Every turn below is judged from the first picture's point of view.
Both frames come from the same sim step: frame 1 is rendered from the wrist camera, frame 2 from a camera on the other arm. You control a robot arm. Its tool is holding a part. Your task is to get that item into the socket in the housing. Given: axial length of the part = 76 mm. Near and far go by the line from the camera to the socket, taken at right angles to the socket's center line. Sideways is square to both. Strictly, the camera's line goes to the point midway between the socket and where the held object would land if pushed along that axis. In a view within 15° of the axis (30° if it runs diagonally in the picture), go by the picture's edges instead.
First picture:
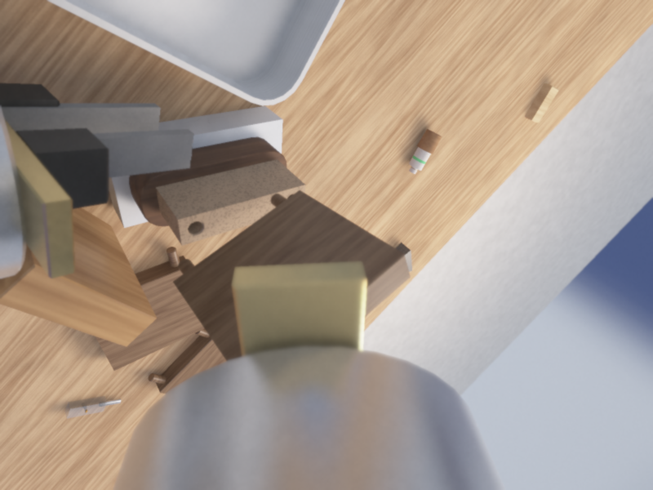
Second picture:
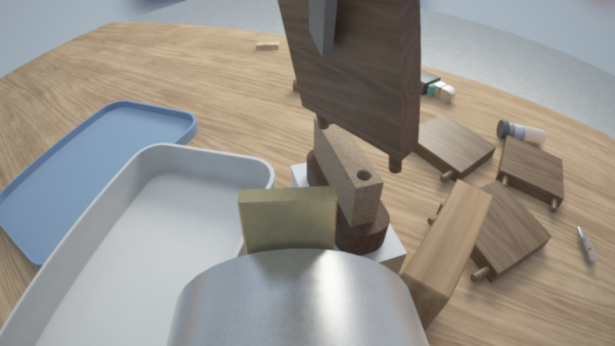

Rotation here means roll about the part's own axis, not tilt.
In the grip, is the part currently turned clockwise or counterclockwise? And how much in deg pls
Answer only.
22° counterclockwise

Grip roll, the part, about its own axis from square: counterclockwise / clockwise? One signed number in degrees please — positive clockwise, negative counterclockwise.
-22
